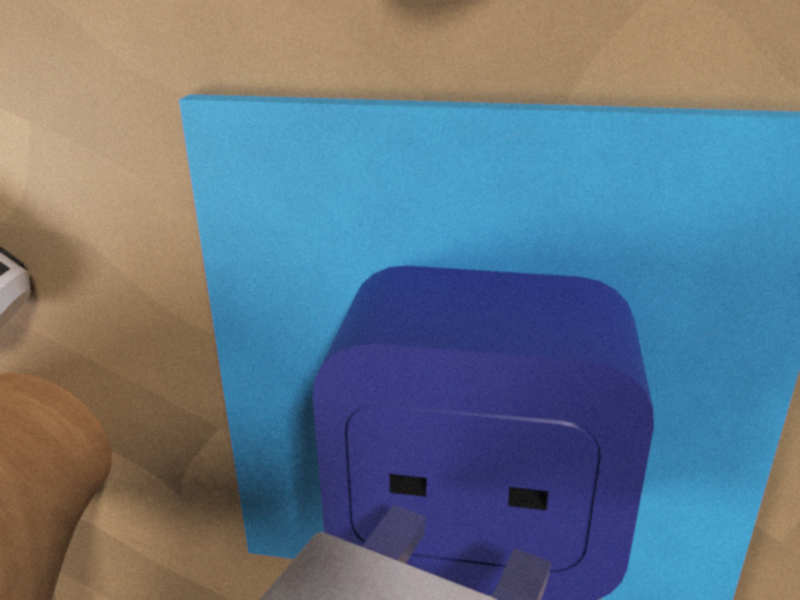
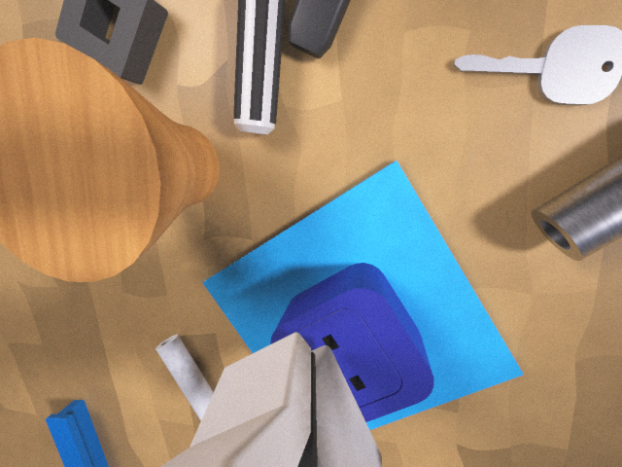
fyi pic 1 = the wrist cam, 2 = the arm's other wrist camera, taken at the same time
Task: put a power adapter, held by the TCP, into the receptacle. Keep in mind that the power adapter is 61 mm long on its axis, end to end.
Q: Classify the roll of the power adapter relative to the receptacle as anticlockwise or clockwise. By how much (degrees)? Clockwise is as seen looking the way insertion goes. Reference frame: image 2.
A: 4° clockwise
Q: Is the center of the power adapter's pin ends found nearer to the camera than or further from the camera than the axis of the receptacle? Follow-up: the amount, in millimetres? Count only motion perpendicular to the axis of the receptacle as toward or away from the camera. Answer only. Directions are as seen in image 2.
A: 1 mm further
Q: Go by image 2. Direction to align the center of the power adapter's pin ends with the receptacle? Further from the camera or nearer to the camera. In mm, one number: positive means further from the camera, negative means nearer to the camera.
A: -1
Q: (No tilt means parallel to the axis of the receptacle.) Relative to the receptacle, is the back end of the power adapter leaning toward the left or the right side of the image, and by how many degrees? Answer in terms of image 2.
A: Toward the left side, 3 degrees
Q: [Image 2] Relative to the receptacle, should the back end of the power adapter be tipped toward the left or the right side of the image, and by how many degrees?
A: Toward the right side, 3 degrees
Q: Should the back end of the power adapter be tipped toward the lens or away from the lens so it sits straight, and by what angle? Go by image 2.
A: Away from the lens, 16°
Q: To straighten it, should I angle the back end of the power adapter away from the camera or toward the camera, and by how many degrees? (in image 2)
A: Away from the camera, 16 degrees
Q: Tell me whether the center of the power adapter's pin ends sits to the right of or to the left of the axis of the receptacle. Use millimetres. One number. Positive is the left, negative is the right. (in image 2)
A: -1
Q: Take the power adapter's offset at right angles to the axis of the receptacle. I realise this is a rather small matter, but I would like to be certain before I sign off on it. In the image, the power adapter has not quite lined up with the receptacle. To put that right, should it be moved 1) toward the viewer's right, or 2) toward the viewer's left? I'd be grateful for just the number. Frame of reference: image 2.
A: 2
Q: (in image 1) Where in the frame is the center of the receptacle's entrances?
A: x=467, y=491
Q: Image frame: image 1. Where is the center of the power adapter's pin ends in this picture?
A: x=468, y=539
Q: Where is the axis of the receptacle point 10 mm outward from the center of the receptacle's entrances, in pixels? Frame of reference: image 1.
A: x=461, y=532
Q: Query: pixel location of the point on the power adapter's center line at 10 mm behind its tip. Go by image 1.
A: x=447, y=577
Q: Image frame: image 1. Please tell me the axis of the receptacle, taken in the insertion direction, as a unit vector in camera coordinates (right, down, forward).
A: [0.17, -0.47, 0.87]
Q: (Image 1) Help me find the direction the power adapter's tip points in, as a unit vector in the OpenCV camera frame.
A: [0.41, -0.32, 0.85]
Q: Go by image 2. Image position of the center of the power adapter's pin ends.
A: x=343, y=384
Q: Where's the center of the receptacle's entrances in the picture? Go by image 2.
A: x=344, y=363
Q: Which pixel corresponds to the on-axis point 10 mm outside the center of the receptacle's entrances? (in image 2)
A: x=342, y=379
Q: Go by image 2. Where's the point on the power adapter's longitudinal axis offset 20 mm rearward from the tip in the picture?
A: x=337, y=411
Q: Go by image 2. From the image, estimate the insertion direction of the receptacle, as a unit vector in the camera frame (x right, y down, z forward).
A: [0.18, -0.24, 0.95]
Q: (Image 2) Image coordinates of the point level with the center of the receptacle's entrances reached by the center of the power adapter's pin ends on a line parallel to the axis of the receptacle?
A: x=345, y=365
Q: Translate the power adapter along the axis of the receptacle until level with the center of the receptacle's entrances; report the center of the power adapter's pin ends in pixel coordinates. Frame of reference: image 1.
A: x=474, y=493
